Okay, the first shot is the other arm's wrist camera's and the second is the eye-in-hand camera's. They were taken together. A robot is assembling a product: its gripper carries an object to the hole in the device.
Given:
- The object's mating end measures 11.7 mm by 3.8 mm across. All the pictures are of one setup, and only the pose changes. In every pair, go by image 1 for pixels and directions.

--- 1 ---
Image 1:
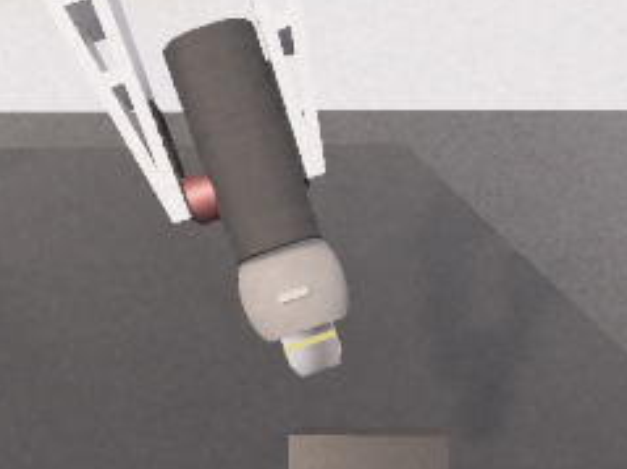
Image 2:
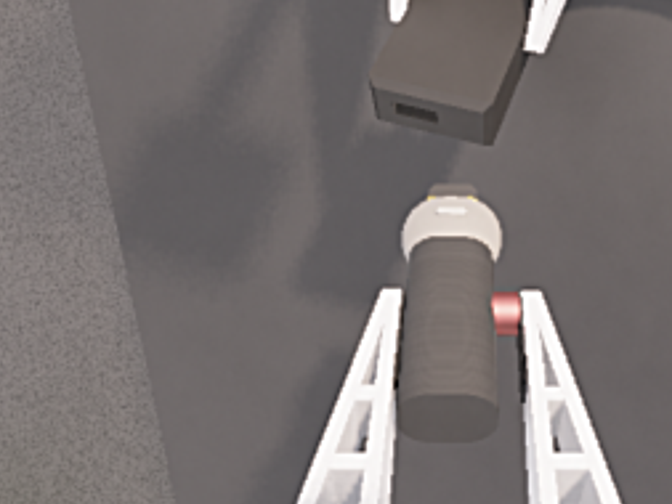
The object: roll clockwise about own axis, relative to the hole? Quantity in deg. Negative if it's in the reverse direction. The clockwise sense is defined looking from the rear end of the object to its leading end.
0
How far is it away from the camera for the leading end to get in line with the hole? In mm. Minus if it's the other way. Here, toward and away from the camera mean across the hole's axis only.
-8.4
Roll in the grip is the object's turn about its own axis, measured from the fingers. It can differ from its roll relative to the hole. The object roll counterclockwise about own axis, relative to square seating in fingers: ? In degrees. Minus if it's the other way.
0
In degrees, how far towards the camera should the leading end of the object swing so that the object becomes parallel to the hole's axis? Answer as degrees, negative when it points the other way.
+13
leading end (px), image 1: [320, 370]
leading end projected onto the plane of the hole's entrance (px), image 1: [320, 432]
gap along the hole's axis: 13.7 mm

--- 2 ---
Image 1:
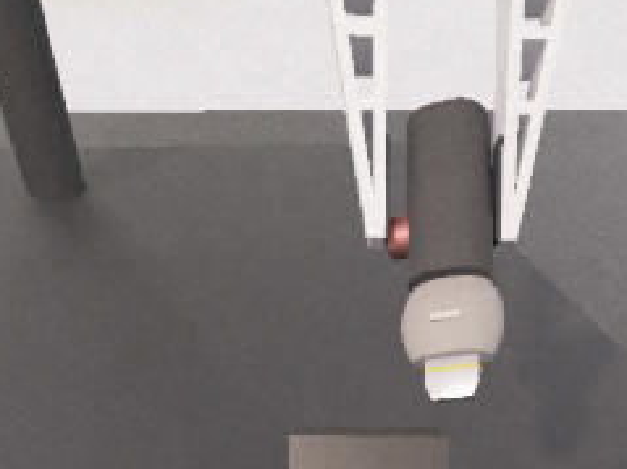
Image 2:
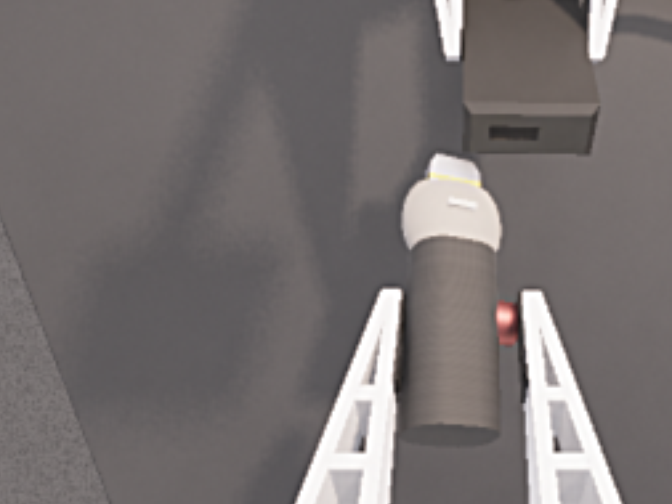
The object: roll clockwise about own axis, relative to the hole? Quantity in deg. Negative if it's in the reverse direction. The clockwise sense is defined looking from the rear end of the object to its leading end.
+19
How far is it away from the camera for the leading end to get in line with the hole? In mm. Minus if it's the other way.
-4.0
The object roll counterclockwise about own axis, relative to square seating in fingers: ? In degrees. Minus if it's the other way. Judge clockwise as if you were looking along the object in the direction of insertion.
-19
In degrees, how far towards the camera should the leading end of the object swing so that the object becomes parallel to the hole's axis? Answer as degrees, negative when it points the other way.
-11
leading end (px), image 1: [453, 399]
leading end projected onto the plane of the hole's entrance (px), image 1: [453, 431]
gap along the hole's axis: 6.9 mm

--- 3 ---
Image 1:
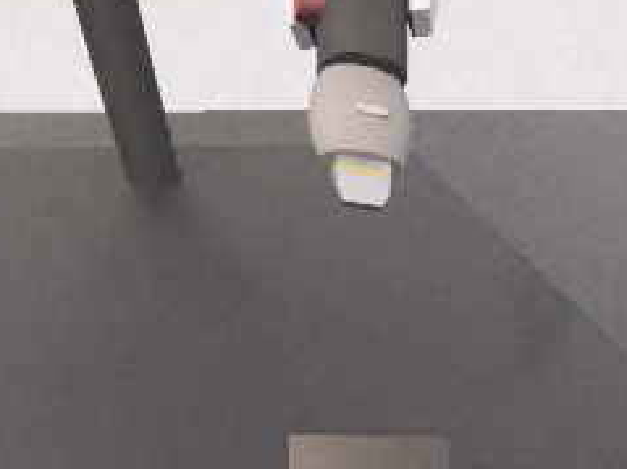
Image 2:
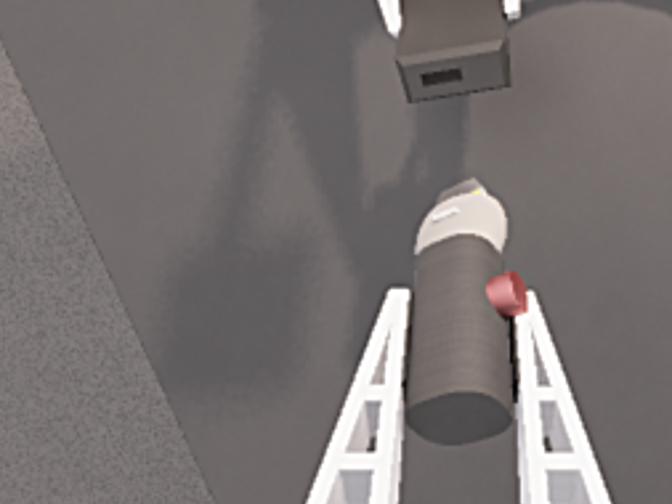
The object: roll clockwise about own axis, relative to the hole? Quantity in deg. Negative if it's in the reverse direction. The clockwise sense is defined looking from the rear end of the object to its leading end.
-19
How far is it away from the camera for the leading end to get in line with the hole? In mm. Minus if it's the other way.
-3.4
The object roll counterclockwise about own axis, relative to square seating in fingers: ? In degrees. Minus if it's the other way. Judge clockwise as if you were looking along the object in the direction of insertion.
+30
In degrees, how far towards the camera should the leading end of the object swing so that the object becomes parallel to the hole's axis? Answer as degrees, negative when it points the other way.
0
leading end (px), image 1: [361, 206]
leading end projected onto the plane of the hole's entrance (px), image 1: [360, 431]
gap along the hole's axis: 47.1 mm

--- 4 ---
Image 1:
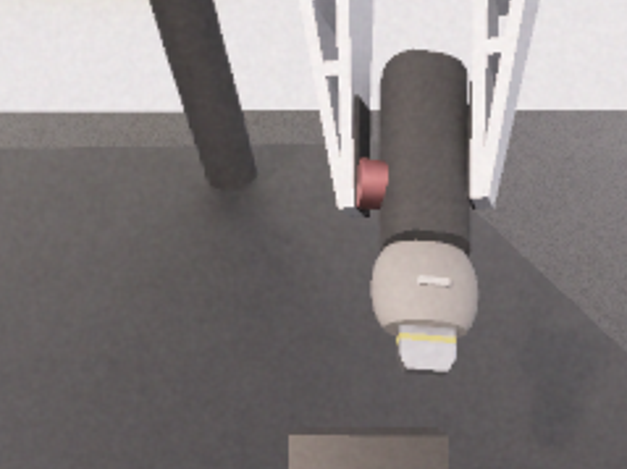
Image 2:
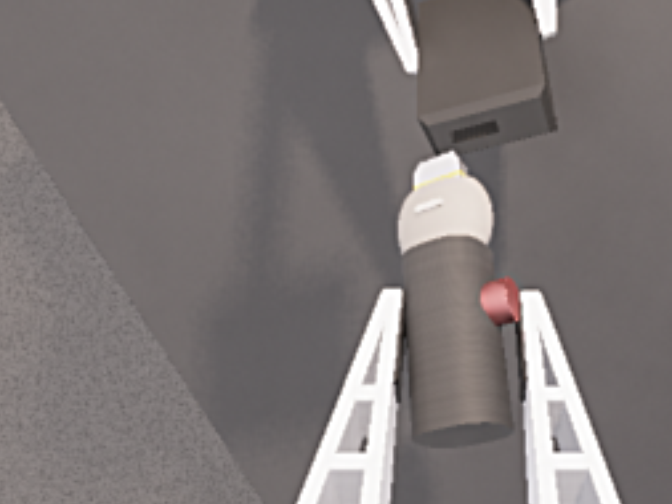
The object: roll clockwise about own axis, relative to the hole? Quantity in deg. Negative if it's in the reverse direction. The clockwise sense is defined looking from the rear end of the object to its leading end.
-10
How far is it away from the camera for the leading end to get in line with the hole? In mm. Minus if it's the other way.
+3.7
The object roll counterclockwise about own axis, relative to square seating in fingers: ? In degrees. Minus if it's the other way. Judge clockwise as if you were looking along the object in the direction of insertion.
+27
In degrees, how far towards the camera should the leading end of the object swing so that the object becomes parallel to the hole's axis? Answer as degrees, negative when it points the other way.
-10
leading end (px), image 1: [426, 372]
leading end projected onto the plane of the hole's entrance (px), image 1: [425, 428]
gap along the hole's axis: 11.4 mm

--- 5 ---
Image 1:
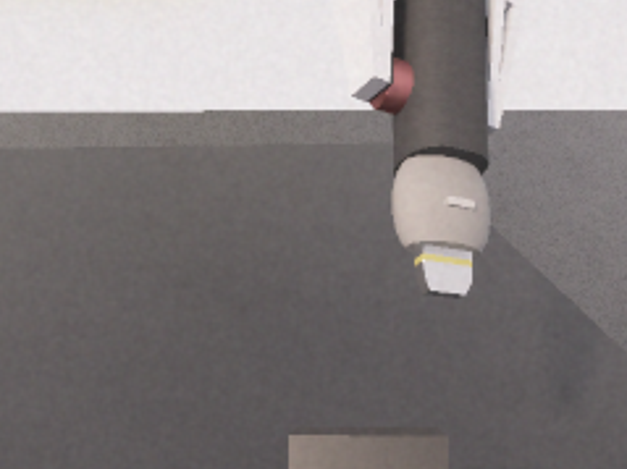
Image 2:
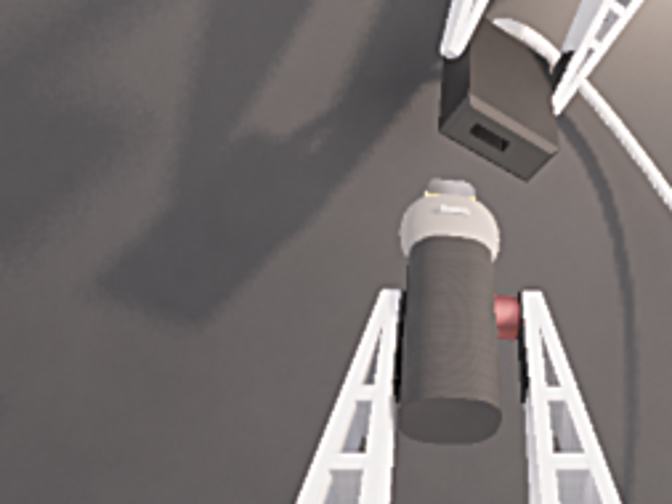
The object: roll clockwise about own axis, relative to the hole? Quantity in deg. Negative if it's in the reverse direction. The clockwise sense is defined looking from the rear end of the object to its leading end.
-26
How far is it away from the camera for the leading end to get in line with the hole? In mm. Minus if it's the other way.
-1.2
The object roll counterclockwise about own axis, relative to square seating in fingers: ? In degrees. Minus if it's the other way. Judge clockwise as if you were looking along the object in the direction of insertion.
-8
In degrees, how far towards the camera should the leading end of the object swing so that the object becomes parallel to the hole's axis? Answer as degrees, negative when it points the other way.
0
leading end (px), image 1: [444, 294]
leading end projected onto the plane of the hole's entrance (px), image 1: [443, 430]
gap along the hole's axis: 28.2 mm
